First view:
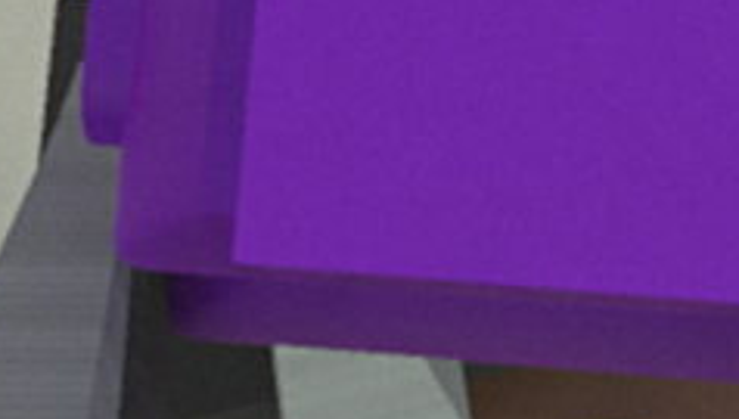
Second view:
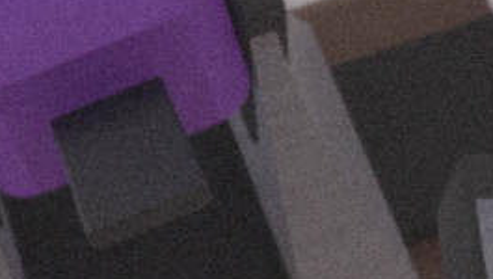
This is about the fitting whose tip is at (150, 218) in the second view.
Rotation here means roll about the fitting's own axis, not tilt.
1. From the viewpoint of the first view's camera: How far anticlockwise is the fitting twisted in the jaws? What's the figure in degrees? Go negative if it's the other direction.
-4.6

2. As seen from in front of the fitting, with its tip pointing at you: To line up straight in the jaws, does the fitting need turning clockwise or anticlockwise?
clockwise
